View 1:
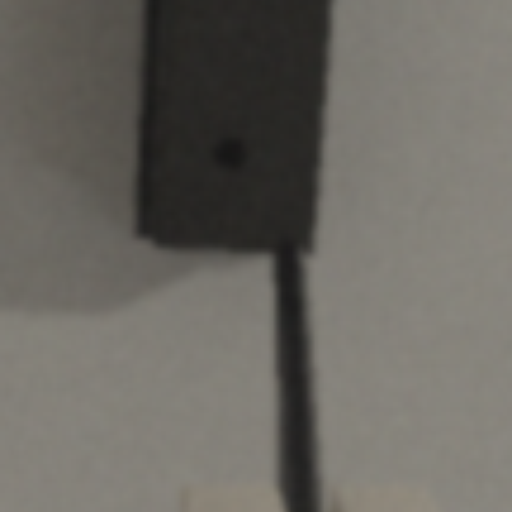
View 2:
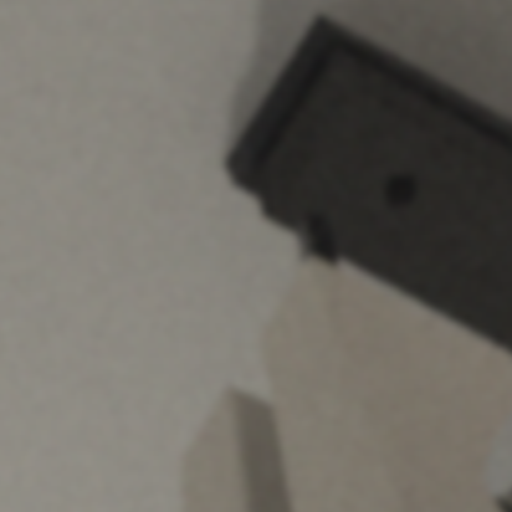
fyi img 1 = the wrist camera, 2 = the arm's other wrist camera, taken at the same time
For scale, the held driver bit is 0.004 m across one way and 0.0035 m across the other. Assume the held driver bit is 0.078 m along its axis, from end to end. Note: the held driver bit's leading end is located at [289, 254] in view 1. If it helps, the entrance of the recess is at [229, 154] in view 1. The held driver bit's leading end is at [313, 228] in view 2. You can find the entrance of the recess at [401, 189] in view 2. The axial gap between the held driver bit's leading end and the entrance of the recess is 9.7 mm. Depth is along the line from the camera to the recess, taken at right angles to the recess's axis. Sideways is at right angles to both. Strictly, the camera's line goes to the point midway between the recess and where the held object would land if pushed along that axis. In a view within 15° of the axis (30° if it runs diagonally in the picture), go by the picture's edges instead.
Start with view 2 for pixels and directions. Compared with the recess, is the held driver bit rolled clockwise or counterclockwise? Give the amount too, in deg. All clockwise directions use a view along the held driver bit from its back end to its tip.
Hard to tell from this view: somewhere between 10 degrees clockwise and 25 degrees counterclockwise. A closer look or another angle would help.
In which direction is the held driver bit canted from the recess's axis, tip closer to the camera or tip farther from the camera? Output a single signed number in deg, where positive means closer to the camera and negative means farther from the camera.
-11
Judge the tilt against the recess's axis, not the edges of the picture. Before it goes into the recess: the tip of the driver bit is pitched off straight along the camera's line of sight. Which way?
Away from the lens
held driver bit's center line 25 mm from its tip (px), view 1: [294, 350]
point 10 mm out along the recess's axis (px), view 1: [238, 170]
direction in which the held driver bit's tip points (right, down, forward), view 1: [0.10, -0.51, 0.86]
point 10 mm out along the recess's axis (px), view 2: [416, 220]
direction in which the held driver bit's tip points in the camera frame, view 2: [0.08, -0.22, 0.97]
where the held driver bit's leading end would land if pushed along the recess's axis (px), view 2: [303, 198]
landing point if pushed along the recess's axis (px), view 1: [279, 234]
